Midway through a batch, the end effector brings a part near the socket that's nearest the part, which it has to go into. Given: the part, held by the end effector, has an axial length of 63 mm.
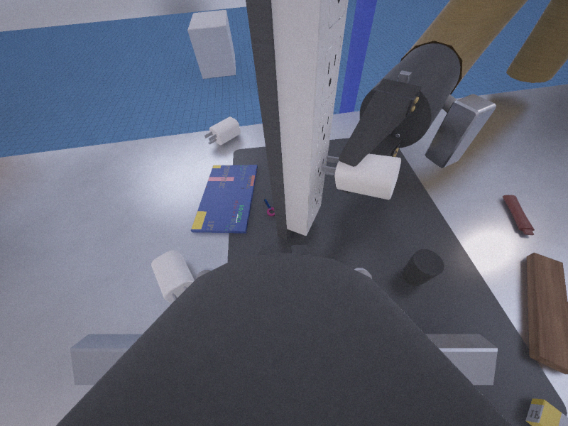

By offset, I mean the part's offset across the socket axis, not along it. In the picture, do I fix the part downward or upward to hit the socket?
Fix it downward in the picture.
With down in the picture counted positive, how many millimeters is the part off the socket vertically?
-3.4 mm
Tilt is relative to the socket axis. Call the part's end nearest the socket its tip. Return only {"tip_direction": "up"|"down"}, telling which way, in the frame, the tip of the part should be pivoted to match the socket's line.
{"tip_direction": "up"}
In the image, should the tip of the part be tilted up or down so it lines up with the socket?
up
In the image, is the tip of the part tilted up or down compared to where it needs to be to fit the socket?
down
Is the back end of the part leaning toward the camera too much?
Yes
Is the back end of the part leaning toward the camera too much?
Yes
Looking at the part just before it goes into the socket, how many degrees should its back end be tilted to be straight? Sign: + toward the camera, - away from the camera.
-10°
